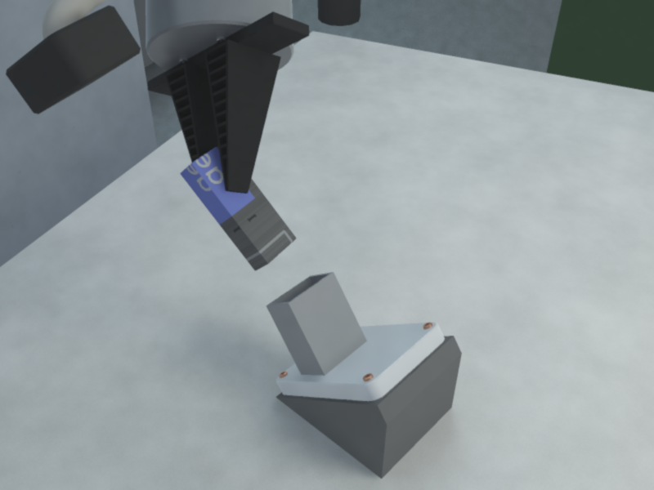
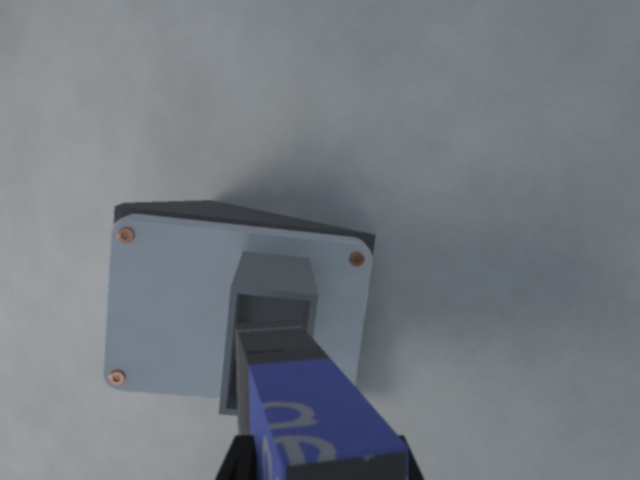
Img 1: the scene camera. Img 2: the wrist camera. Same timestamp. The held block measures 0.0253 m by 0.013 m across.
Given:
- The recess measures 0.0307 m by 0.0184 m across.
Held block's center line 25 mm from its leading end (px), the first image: (247, 217)
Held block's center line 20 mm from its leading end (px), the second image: (281, 415)
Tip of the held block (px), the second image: (267, 380)
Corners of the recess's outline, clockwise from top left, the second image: (237, 293), (310, 300), (297, 414), (225, 408)
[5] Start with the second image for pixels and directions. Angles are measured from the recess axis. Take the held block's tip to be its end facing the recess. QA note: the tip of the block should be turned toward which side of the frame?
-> Right
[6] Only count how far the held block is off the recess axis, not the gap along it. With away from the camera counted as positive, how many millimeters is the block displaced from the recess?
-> -3.7 mm
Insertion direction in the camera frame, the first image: [0.43, 0.89, 0.18]
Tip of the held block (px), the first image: (276, 254)
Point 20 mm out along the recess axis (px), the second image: (265, 390)
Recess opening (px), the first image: (299, 288)
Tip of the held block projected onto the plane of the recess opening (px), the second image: (269, 341)
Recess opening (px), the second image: (267, 355)
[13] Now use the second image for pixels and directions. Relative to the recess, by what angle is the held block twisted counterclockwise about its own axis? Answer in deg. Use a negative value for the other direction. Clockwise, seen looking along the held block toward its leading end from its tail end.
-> 7
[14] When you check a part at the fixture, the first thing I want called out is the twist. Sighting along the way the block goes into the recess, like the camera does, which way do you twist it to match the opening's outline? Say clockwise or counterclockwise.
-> clockwise
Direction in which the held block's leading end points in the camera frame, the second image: [-0.22, -0.06, 0.97]
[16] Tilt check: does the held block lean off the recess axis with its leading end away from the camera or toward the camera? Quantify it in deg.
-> Away, 7°
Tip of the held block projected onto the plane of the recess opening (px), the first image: (294, 292)
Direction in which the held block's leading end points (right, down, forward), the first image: [0.59, 0.79, 0.14]
